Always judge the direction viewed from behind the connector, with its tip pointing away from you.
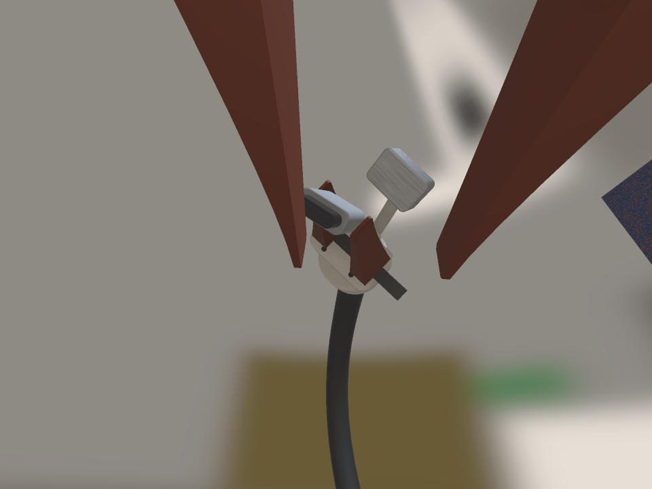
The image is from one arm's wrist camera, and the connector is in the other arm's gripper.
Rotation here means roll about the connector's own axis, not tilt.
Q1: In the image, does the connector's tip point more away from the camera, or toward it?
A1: toward
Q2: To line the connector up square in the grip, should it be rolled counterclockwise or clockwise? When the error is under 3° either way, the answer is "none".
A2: counterclockwise
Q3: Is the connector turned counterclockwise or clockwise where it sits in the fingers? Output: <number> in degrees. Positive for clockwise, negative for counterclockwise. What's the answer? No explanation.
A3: 9.6
